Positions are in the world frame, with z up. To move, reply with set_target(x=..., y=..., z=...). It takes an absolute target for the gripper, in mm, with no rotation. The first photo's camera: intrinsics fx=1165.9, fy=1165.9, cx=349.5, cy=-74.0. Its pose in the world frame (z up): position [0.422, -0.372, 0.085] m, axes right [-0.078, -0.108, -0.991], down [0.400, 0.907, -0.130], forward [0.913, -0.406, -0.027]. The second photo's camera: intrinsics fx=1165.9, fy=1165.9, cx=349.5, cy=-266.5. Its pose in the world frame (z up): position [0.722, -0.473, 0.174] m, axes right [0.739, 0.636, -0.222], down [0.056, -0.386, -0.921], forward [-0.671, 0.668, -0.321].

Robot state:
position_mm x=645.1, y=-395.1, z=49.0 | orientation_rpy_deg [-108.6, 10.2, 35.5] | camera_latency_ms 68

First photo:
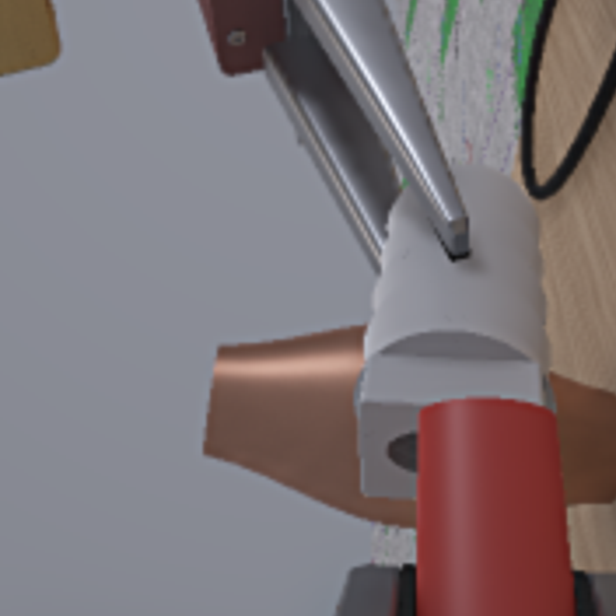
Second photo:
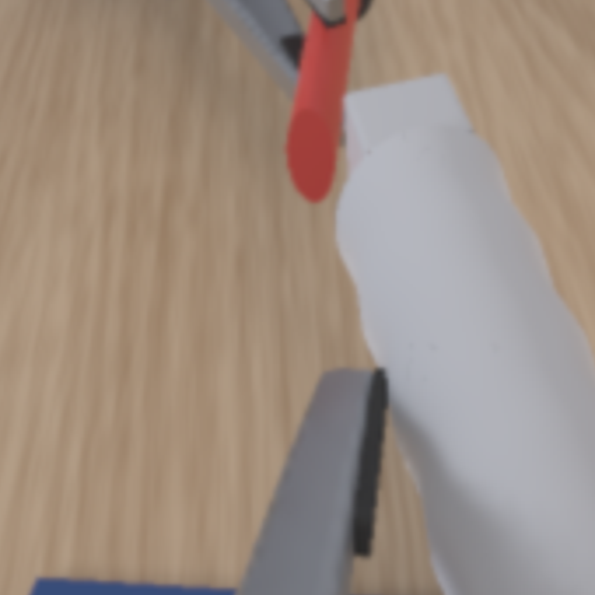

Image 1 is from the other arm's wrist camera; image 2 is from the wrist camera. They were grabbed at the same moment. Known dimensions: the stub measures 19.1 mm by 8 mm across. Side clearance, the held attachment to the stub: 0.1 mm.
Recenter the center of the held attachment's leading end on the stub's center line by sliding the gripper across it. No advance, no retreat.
set_target(x=632.7, y=-403.8, z=46.6)
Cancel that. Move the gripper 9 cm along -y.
set_target(x=645.1, y=-485.1, z=49.0)
